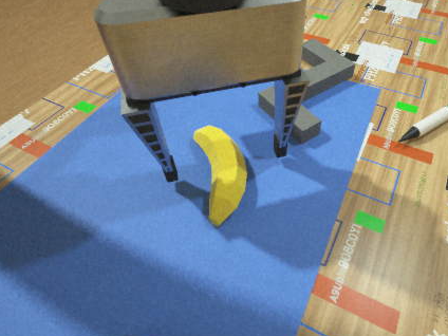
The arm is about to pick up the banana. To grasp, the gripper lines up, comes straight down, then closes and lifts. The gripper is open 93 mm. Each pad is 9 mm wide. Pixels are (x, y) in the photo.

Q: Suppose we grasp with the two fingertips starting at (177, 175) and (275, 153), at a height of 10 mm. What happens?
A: It's held firmly, and lifts cleanly.
